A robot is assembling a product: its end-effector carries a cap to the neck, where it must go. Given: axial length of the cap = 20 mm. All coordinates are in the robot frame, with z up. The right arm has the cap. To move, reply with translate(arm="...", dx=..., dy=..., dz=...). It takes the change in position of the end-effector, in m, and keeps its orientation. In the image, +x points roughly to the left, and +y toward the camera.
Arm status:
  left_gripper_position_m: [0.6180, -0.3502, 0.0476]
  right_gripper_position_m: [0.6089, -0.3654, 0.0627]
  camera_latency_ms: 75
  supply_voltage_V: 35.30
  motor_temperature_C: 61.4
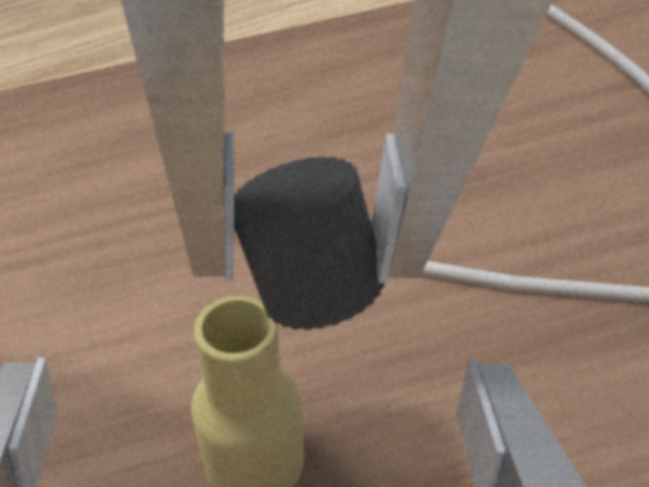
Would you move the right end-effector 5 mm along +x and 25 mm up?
translate(arm="right", dx=0.0050, dy=0.0000, dz=0.0250)

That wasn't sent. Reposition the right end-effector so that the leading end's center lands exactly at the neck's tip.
translate(arm="right", dx=0.0158, dy=-0.0002, dz=-0.0084)
